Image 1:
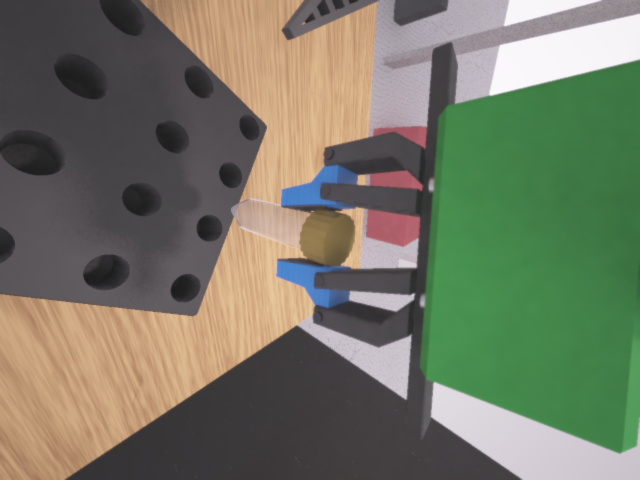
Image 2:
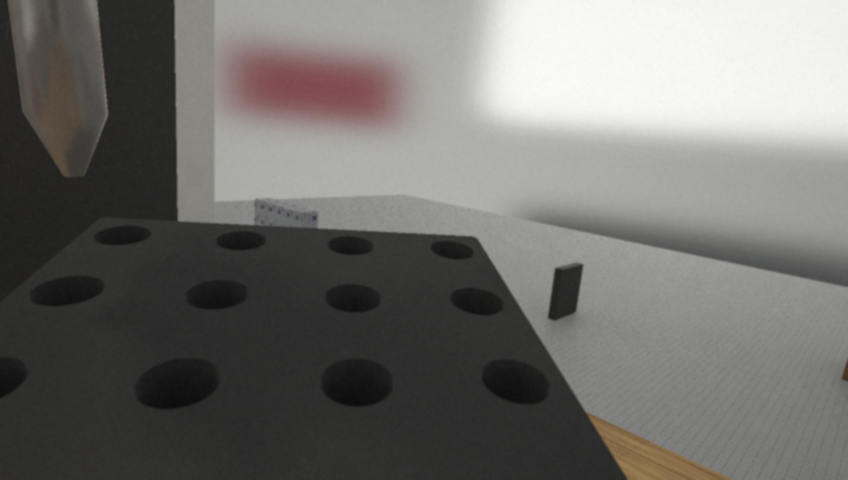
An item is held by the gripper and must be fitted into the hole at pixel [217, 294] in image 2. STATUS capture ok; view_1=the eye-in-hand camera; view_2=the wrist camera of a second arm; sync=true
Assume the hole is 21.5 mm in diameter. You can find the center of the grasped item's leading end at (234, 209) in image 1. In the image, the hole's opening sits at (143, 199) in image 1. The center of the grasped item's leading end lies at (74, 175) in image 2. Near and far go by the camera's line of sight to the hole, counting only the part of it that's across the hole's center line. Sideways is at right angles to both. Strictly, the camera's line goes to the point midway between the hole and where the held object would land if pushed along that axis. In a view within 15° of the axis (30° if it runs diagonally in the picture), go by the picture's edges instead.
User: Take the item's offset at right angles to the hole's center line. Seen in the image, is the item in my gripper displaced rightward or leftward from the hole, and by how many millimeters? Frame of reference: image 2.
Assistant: Leftward, 37.5 mm
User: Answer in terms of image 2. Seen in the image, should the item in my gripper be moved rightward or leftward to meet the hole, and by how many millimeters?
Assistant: Rightward, 37.5 mm
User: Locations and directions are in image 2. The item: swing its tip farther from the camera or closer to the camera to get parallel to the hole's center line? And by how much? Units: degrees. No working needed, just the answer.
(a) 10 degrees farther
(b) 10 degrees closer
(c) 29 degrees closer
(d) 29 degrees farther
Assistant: a
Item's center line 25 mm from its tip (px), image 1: (257, 216)
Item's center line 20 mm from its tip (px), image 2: (66, 105)
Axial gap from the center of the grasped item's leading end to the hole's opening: 44.2 mm
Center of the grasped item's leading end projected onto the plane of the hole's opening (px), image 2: (94, 305)
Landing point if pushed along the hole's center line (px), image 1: (200, 210)
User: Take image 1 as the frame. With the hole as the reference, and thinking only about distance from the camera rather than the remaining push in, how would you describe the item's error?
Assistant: Further from the camera than the target
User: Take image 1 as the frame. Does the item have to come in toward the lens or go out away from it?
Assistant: in
